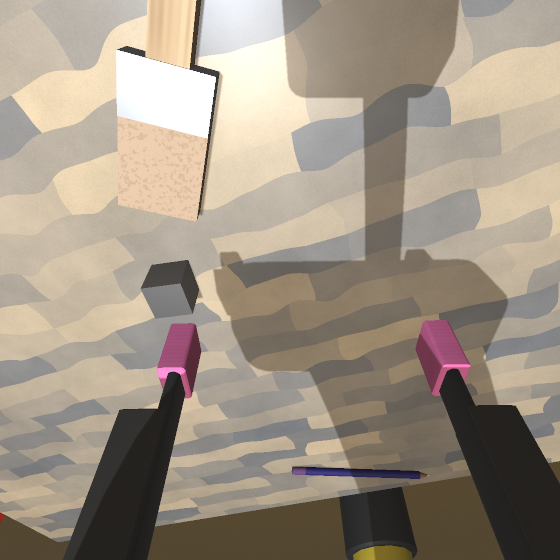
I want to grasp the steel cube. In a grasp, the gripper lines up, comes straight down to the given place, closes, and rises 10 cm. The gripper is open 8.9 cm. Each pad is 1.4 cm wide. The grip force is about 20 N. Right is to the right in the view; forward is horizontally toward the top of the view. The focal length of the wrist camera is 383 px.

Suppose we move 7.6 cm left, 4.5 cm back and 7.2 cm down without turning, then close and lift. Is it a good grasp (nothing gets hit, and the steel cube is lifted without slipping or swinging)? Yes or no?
Yes

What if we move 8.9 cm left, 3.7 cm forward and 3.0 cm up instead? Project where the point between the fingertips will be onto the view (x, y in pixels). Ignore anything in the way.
(8, 323)

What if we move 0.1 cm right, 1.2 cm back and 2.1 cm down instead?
(306, 321)

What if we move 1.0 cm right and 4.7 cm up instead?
(348, 448)

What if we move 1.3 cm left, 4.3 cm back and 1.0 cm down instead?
(276, 382)
